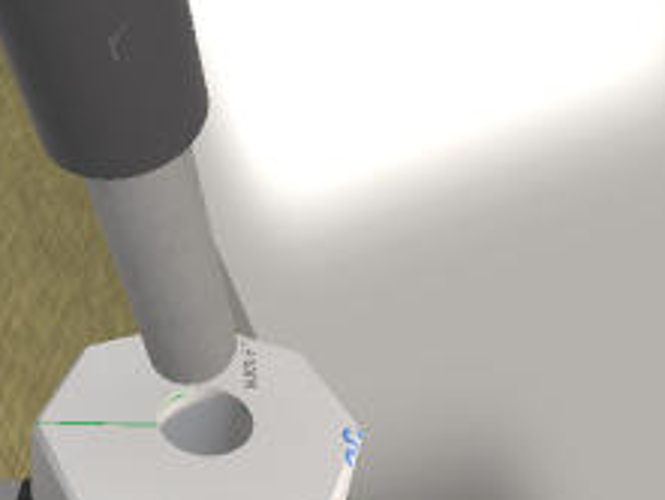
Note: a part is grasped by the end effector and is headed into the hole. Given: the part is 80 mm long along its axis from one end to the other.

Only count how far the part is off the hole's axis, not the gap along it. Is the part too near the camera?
No
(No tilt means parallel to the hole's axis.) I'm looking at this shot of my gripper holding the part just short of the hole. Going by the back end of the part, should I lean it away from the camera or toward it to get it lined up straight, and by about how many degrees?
Away from the camera, 17°
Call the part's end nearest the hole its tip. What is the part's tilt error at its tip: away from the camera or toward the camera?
The tip is off by 17° away from the camera.
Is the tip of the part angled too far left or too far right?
Too far right
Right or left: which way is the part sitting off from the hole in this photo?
left
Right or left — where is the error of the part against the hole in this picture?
Left
